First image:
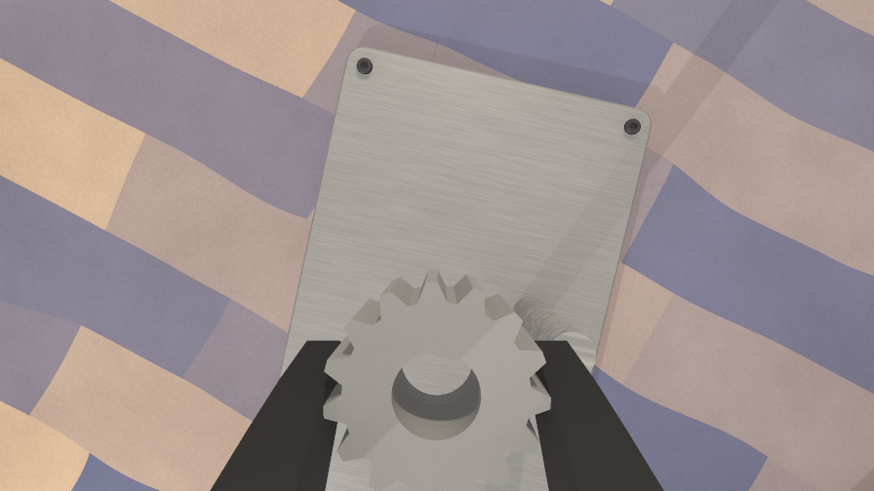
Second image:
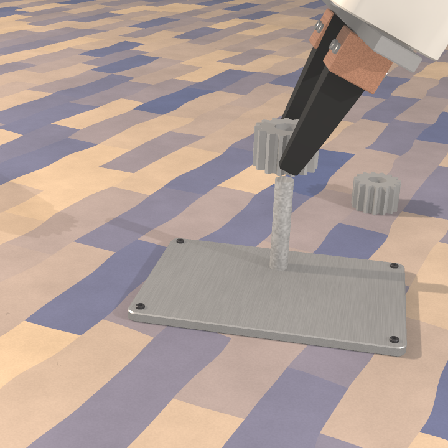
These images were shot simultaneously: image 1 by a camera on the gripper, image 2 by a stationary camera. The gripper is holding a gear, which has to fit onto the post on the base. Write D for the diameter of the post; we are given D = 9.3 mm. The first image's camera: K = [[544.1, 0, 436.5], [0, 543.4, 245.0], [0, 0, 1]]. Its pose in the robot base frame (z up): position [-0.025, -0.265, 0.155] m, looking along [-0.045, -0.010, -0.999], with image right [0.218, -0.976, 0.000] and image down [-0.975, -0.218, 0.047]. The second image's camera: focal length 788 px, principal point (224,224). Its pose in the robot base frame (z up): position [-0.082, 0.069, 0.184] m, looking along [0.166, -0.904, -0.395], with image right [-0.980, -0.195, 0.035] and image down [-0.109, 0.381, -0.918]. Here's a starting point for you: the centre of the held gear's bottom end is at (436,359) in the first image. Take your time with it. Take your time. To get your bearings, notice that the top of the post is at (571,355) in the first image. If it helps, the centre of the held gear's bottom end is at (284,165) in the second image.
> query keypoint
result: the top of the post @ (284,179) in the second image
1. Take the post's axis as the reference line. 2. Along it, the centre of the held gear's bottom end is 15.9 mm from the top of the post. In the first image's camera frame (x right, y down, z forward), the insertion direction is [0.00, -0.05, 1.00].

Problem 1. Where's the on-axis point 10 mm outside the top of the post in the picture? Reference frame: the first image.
(586,370)

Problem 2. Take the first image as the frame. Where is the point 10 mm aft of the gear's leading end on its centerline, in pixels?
(436,377)

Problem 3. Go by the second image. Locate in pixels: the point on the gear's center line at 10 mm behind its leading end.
(286,144)

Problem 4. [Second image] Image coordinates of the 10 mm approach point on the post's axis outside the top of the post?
(285,160)

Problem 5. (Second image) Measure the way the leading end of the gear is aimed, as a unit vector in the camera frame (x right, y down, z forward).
[-0.03, 0.92, 0.40]

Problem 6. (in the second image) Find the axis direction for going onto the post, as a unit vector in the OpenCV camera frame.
[-0.03, 0.92, 0.39]

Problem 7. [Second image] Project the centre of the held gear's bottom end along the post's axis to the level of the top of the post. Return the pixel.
(282,198)

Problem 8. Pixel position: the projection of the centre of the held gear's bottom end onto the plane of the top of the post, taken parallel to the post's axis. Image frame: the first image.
(436,338)

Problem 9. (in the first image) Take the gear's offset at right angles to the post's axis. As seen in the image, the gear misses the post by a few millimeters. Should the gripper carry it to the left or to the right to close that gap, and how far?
To the right, 25.7 mm

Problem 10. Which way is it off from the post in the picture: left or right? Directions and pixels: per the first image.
Left

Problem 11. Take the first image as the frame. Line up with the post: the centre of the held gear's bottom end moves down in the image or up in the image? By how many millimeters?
3.3 mm down

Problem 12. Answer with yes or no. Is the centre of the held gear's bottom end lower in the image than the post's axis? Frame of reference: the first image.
No

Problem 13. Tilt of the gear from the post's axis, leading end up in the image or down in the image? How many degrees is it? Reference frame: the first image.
0°

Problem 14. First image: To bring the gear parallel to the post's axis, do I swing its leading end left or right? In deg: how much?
0°
